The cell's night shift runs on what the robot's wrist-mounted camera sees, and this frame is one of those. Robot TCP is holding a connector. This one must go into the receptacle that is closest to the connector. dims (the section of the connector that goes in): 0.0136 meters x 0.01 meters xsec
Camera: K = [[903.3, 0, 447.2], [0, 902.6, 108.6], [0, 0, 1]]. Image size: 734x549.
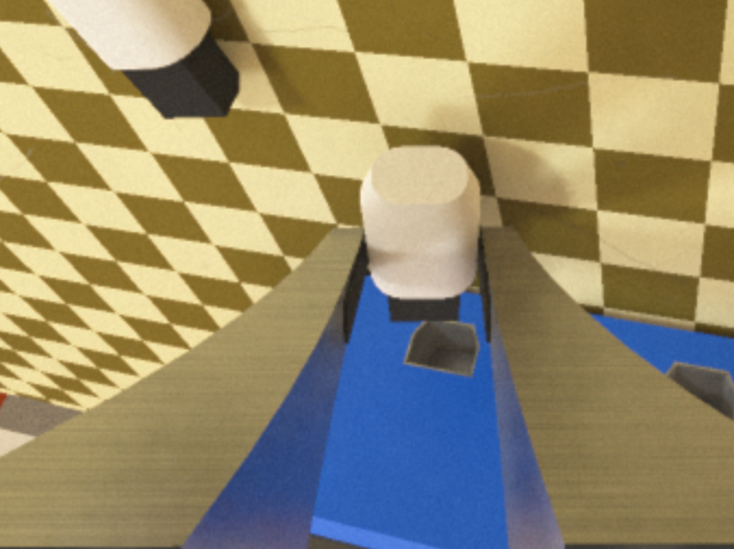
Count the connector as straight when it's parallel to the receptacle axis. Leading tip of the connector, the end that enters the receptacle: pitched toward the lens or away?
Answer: Away
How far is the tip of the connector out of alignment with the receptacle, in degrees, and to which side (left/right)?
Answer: 7 degrees, left
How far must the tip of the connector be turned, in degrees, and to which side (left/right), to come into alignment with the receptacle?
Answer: 7 degrees, right
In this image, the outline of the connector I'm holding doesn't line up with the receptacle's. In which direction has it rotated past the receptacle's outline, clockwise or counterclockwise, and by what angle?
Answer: Counterclockwise, 15°.
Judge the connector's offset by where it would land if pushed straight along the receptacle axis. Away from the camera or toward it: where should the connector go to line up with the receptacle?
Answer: Toward it
